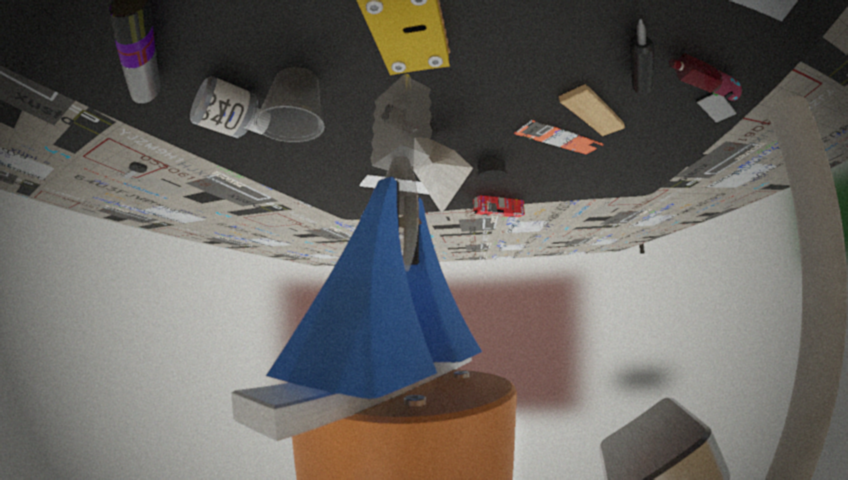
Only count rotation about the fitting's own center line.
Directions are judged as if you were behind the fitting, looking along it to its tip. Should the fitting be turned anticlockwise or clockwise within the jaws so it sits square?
clockwise
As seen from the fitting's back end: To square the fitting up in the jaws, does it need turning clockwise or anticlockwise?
clockwise
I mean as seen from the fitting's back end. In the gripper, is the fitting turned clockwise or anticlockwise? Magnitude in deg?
26 deg anticlockwise
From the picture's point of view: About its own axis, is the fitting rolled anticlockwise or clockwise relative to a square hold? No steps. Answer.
anticlockwise
